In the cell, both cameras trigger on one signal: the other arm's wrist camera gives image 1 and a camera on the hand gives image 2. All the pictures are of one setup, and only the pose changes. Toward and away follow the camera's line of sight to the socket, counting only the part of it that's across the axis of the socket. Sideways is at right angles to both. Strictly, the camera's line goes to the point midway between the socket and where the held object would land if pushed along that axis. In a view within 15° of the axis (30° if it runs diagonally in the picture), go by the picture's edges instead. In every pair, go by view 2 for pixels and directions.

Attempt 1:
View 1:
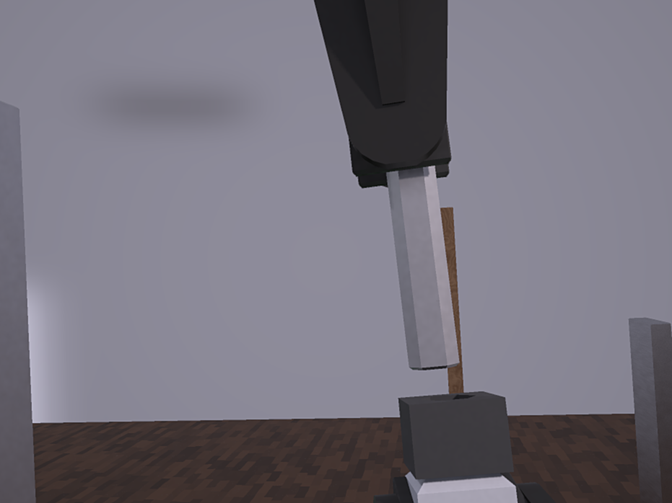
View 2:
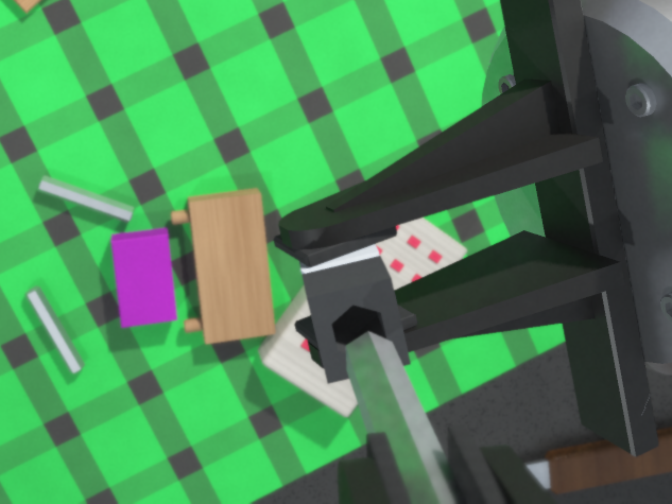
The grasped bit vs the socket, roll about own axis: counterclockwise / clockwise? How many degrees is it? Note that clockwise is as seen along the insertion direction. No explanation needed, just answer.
10 degrees clockwise
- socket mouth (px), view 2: (359, 331)
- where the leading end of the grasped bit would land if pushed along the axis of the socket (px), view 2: (364, 341)
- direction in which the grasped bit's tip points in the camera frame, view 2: [-0.06, -0.19, 0.98]

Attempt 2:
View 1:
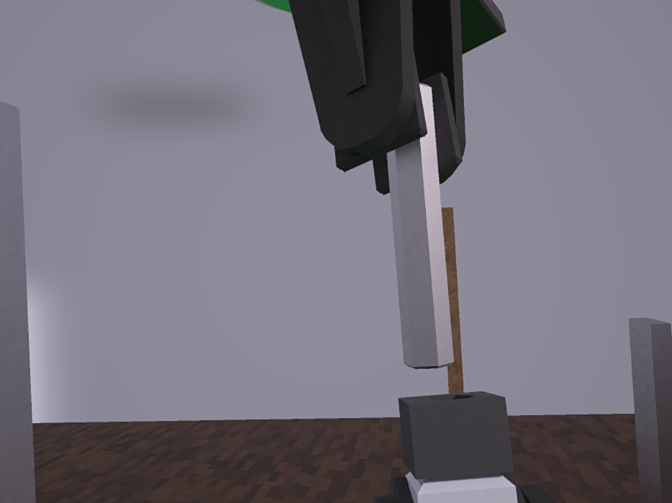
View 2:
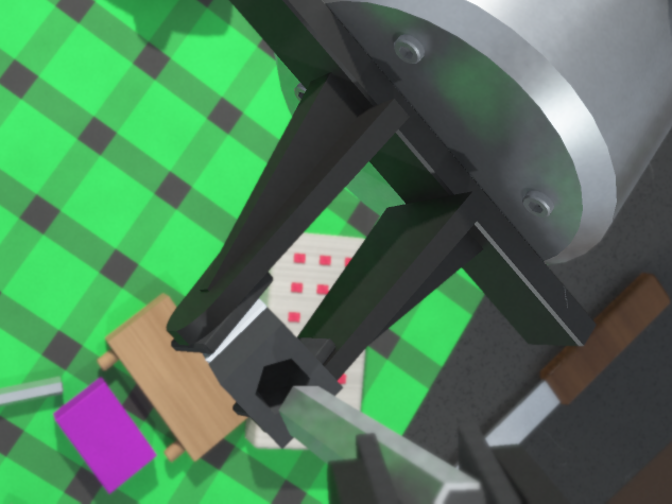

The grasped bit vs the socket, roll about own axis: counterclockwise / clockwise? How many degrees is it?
18 degrees clockwise
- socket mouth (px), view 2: (282, 386)
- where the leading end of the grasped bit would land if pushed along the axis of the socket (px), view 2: (293, 397)
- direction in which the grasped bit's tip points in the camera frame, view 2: [-0.31, 0.05, 0.95]

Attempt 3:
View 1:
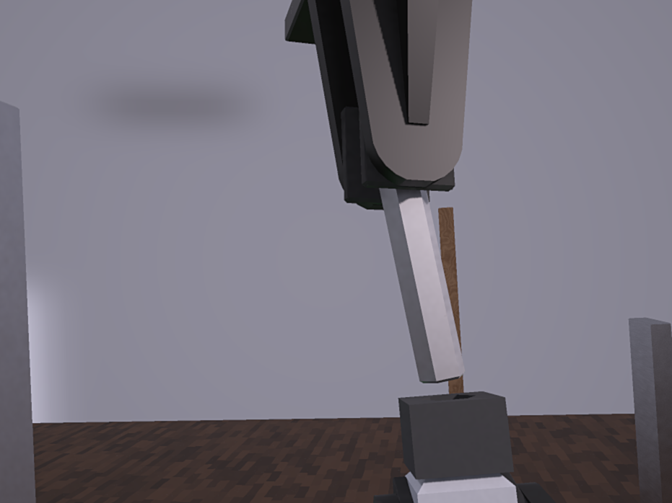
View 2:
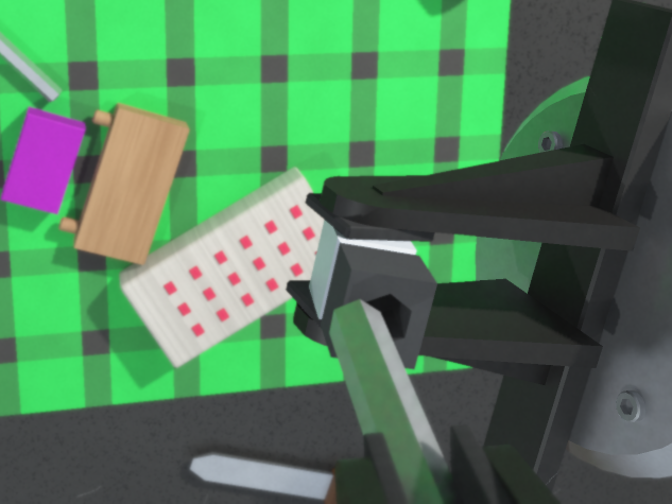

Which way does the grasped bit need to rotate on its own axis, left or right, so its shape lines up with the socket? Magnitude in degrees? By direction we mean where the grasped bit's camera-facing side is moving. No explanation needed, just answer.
4 degrees right
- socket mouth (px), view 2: (383, 320)
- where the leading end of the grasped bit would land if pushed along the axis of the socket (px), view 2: (350, 312)
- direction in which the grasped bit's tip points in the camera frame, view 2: [-0.12, -0.37, 0.92]

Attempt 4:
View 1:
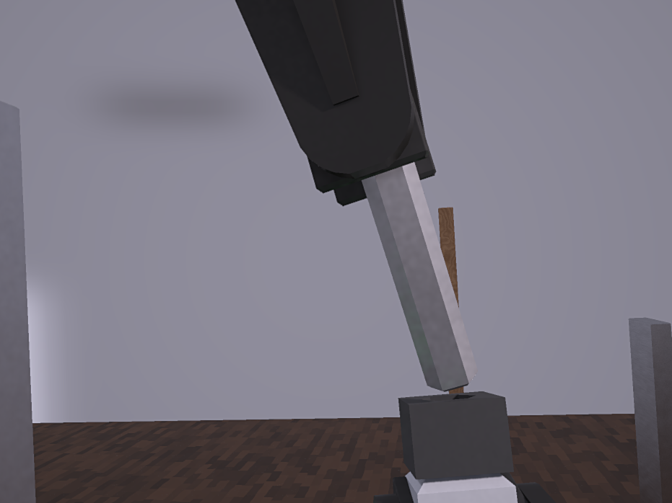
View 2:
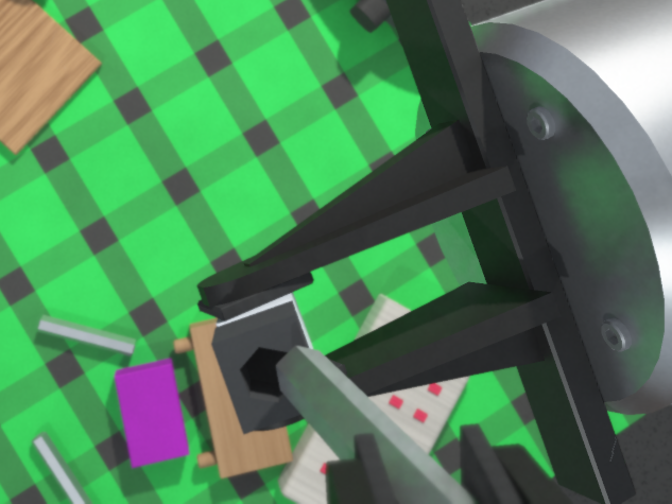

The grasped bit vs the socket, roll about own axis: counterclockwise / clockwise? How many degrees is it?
7 degrees clockwise
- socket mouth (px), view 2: (268, 374)
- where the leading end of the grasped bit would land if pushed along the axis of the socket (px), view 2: (297, 363)
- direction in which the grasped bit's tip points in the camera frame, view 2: [-0.33, -0.15, 0.93]
